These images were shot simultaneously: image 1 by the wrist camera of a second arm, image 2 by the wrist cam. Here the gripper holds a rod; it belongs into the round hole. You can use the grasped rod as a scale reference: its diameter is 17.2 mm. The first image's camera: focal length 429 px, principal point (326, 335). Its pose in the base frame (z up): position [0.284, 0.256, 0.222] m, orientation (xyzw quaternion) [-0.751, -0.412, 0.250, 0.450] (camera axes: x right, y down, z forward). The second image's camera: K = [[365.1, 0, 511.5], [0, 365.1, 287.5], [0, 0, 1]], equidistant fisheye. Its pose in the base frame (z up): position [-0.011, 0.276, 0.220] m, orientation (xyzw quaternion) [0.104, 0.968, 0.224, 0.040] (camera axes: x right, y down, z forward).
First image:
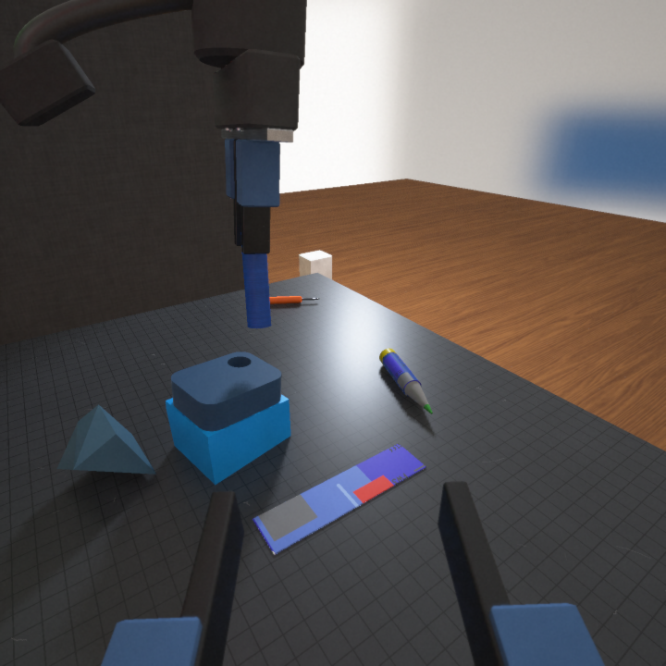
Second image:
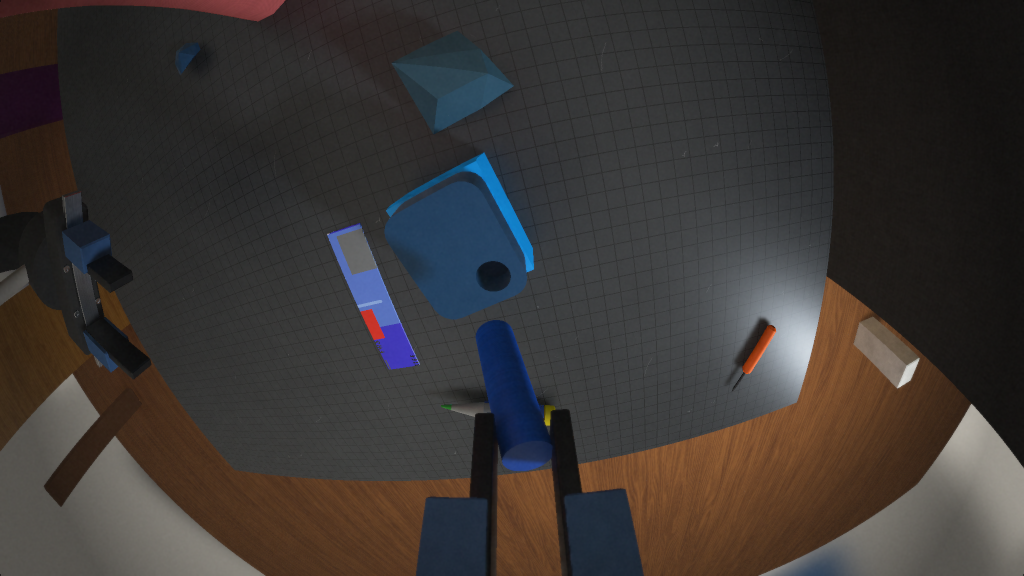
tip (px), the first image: (259, 325)
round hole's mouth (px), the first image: (239, 361)
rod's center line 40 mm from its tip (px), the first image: (255, 270)
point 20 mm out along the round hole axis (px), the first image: (238, 337)
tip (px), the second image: (494, 335)
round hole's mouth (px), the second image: (493, 276)
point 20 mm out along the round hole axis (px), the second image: (491, 298)
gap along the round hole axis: 27.4 mm
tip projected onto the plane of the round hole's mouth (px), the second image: (495, 302)
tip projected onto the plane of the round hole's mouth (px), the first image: (259, 359)
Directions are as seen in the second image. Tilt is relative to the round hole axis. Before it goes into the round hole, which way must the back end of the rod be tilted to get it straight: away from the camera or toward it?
The back end must be tilted 2.4° away from the camera.
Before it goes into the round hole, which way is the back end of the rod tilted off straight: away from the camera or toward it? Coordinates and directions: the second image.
The back end is tilted 2.4° toward the camera.
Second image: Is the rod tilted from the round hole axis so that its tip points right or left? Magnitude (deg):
left, 10.6 degrees
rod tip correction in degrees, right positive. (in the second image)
10.6
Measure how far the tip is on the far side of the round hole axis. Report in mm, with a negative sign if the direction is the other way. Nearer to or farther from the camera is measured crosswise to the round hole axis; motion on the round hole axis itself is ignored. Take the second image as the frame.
15.0
